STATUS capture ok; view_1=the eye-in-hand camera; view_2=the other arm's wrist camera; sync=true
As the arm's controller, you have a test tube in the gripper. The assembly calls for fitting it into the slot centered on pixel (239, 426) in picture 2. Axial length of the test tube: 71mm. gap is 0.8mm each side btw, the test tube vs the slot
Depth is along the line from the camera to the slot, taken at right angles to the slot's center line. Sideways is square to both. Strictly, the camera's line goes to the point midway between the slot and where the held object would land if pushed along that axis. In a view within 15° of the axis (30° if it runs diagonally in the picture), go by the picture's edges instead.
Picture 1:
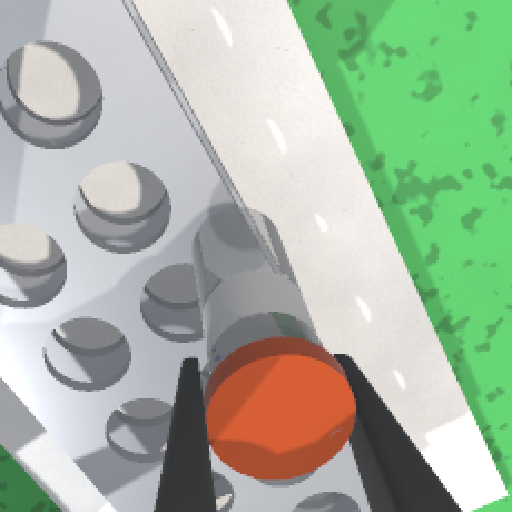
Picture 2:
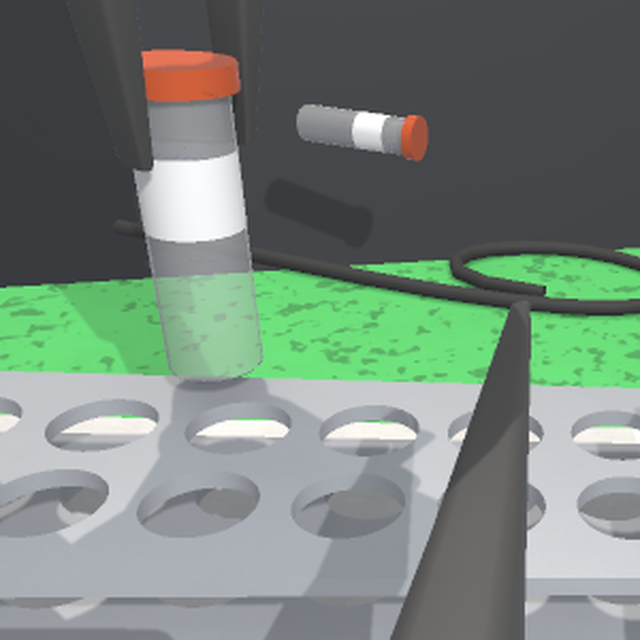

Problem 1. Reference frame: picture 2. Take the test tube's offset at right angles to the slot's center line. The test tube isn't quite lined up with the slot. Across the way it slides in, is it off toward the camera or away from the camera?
away
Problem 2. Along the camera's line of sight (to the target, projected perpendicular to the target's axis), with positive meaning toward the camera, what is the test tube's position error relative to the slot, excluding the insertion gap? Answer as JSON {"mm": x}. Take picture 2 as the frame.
{"mm": -21}
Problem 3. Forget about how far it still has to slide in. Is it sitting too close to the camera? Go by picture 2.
No
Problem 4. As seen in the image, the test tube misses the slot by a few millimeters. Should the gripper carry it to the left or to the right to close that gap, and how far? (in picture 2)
To the right, 3 mm
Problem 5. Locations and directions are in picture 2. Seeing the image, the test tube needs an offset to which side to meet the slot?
The right
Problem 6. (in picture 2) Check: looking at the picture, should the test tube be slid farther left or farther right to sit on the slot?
Farther right
